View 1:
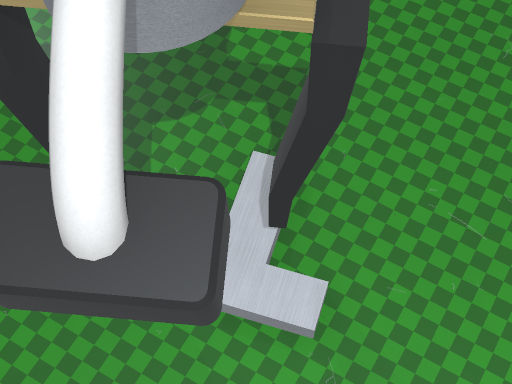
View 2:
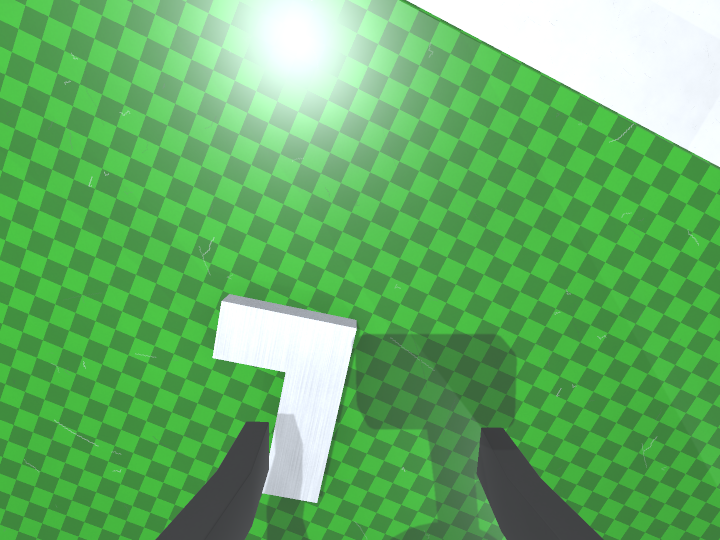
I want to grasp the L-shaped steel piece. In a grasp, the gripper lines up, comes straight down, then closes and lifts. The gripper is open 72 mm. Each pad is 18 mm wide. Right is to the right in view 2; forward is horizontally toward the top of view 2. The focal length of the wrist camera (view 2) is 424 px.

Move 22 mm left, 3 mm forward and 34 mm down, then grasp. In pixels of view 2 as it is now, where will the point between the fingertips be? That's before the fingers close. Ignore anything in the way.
(318, 392)

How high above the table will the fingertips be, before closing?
8 mm

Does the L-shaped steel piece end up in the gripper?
Yes.
